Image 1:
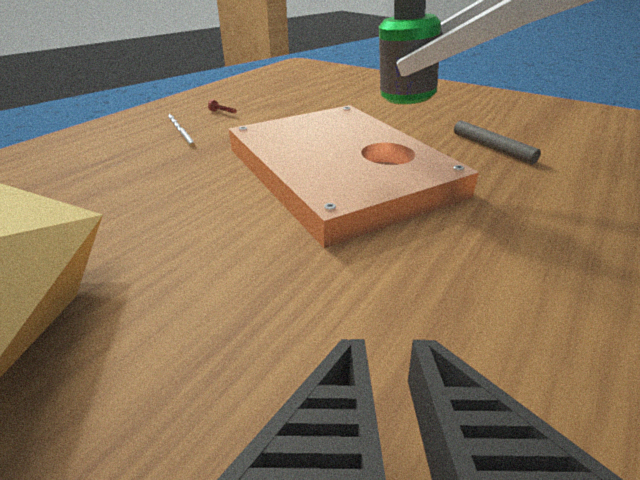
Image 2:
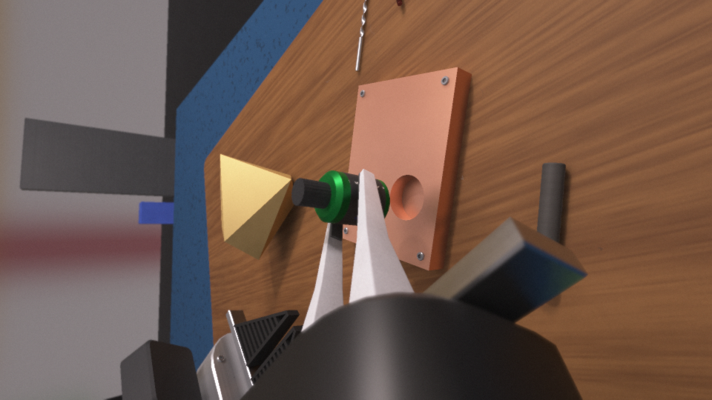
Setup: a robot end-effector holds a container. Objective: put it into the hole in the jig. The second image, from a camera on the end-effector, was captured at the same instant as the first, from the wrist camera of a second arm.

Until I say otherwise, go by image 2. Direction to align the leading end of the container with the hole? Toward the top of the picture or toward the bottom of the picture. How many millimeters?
Up, 4 mm
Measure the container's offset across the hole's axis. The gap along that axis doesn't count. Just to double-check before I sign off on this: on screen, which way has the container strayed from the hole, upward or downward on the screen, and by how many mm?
Downward, 4 mm
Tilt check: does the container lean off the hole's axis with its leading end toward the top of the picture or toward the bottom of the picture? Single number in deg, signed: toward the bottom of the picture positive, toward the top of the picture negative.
4
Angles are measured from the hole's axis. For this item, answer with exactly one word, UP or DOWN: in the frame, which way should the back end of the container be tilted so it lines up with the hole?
DOWN
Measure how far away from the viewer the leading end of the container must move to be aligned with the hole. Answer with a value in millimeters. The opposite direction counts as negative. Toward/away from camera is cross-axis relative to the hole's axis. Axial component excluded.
4
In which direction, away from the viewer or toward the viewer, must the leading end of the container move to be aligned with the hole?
Away
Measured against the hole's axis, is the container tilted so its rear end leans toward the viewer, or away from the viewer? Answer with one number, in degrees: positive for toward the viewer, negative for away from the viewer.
-4
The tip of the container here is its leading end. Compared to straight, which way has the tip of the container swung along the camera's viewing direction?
Toward the camera
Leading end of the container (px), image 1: [408, 97]
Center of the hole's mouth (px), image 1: [388, 153]
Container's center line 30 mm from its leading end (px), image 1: [409, 11]
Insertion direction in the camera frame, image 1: [0.00, 0.81, 0.59]
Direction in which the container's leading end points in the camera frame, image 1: [0.11, 0.82, 0.57]
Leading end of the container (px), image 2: [377, 203]
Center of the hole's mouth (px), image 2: [406, 197]
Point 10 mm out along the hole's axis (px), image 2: [392, 196]
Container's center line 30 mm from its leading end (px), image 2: [320, 195]
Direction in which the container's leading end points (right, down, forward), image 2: [0.81, 0.12, 0.58]
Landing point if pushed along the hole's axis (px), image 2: [411, 205]
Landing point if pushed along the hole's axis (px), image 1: [401, 153]
